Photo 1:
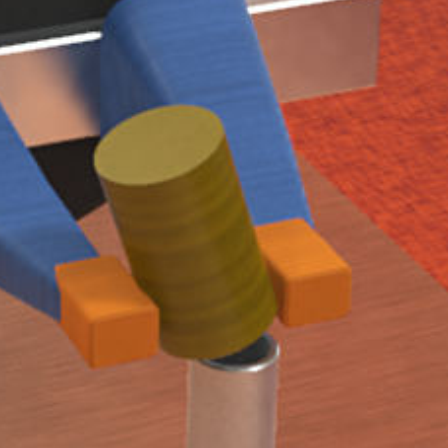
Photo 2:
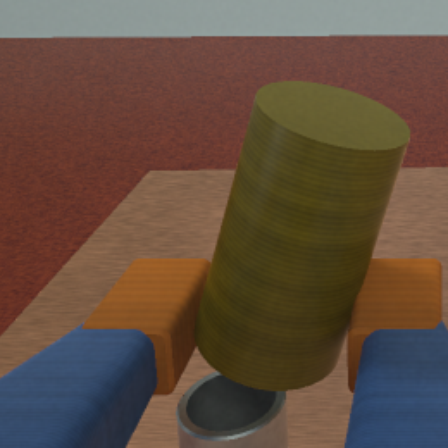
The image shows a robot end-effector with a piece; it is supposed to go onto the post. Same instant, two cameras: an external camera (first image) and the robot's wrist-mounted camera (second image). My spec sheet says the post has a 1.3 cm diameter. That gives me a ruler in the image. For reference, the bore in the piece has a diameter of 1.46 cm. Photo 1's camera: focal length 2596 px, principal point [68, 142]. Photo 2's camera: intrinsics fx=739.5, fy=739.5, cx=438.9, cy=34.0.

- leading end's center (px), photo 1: [215, 319]
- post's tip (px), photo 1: [234, 346]
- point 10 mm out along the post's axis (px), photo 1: [236, 286]
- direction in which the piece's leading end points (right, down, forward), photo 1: [0.28, 0.81, 0.52]
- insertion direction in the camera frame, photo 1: [0.00, 0.89, 0.46]
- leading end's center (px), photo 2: [268, 338]
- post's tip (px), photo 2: [232, 399]
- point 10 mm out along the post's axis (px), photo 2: [227, 326]
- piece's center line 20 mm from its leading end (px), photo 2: [310, 195]
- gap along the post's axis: 6.7 mm
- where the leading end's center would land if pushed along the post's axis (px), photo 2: [271, 386]
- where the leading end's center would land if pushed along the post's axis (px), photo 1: [213, 360]

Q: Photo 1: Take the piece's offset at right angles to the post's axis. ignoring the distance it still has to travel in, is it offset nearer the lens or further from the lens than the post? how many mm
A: nearer the lens, 4.0 mm

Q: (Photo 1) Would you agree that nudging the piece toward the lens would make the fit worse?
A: Yes

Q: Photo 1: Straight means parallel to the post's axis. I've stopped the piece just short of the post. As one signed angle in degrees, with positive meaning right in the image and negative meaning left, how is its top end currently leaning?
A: -16°

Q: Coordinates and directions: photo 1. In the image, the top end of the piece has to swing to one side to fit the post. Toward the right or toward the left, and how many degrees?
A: Toward the right, 16°

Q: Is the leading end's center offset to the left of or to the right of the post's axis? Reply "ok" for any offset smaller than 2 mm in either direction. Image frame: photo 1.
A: left

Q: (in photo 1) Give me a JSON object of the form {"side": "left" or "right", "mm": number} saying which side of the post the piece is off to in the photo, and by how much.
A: {"side": "left", "mm": 2.8}

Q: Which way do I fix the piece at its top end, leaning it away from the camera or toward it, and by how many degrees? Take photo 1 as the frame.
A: Away from the camera, 7°

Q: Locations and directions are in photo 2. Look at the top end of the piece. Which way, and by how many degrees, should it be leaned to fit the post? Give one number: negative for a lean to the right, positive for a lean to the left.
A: +16°

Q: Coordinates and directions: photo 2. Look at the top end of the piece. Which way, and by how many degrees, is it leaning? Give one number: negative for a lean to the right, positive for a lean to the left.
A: -16°
